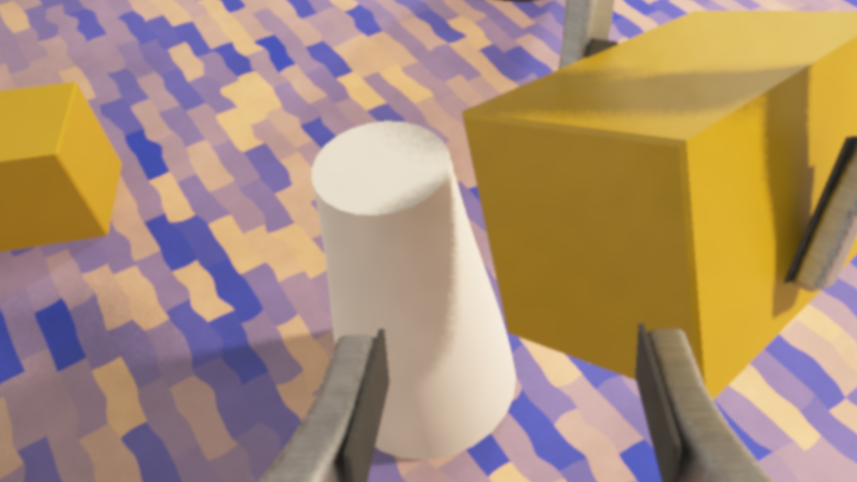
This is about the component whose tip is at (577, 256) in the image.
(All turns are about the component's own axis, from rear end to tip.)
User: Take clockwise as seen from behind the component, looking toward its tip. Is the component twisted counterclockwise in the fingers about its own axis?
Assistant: no
